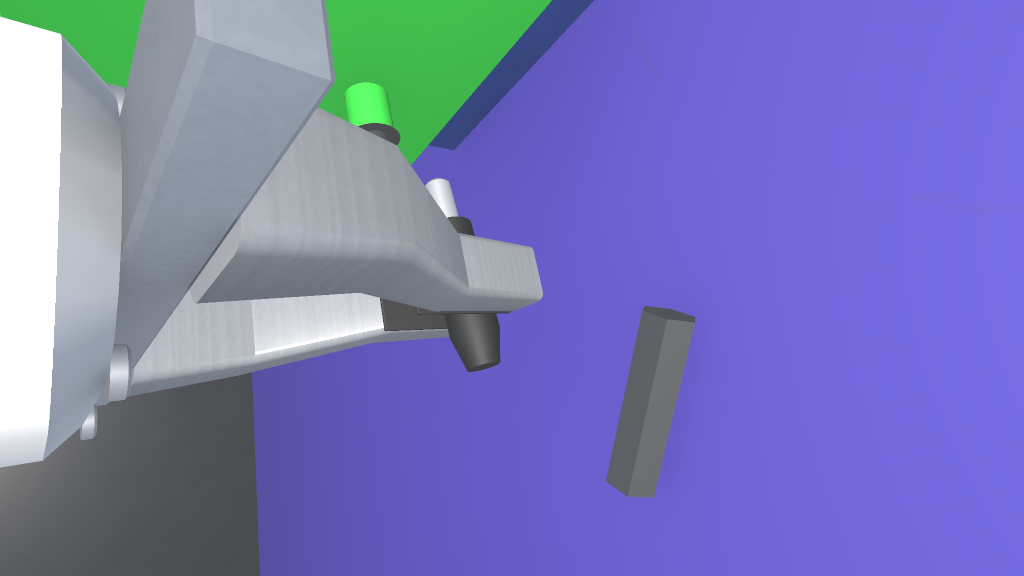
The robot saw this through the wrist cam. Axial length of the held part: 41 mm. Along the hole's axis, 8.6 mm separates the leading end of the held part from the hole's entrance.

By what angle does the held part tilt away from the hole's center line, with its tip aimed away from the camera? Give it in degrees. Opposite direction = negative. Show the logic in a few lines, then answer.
If it were straight, the held part would be seen about 61° from end-on
It's seen about 59° from end-on
Its rear end leans 61 - 59 = 2° toward the camera, so its tip points away from the camera
Answer: 2
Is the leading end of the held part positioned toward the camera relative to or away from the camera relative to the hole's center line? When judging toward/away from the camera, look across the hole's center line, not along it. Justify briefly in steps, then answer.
Tip at (436, 183), hole at (373, 139)
Gap along the axis ≈ 8.6 mm
Pushed straight in, it lands at (429, 148)
Its miss has a component of 16.1 px away from the camera
Scale that way ≈ 2.75 px/mm
Offset = 16.1 / 2.75 = 5.9 mm
Answer: Away
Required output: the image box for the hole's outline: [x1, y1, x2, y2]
[358, 130, 388, 147]
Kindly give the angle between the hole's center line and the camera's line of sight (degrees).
56°
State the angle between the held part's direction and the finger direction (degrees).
91°
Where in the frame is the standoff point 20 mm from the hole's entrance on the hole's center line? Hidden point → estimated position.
(389, 228)
